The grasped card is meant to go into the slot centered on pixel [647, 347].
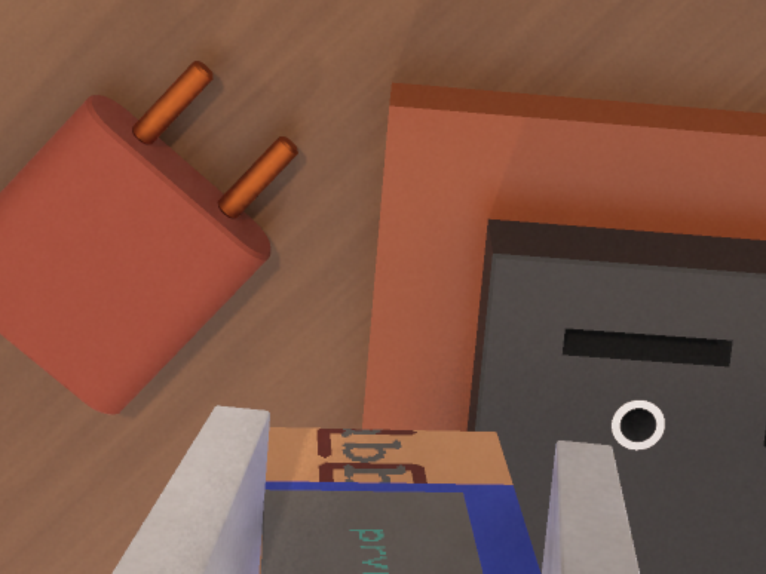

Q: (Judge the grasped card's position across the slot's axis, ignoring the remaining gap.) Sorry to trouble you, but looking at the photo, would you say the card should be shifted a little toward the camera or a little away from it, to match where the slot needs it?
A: away

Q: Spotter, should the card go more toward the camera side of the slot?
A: No

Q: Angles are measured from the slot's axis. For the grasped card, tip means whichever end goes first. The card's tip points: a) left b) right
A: a

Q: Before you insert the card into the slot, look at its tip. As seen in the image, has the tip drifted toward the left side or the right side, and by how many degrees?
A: The left side, 5 degrees

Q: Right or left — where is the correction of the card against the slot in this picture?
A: Right

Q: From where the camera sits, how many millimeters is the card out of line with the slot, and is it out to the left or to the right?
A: 34.6 mm, to the left

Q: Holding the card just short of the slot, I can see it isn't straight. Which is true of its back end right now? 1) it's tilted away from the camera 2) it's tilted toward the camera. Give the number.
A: 1

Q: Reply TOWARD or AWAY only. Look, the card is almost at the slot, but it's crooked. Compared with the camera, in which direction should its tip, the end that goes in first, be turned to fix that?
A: AWAY

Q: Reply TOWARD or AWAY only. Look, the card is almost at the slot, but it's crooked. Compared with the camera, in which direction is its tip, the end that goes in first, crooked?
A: TOWARD
